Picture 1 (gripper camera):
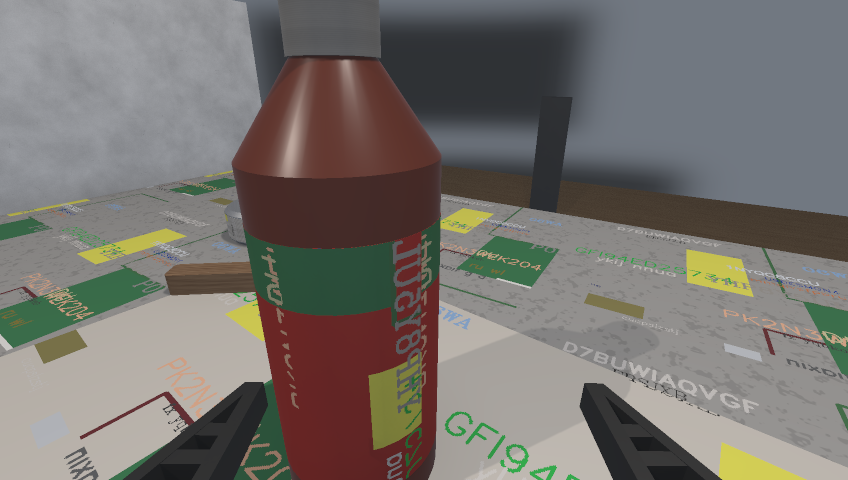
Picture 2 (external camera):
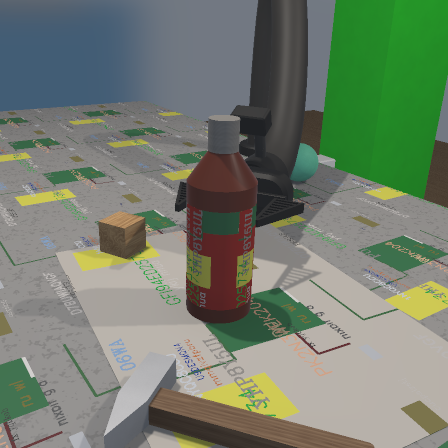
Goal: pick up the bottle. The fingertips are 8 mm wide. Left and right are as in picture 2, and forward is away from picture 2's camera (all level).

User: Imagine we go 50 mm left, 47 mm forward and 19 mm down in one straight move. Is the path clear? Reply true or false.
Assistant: true
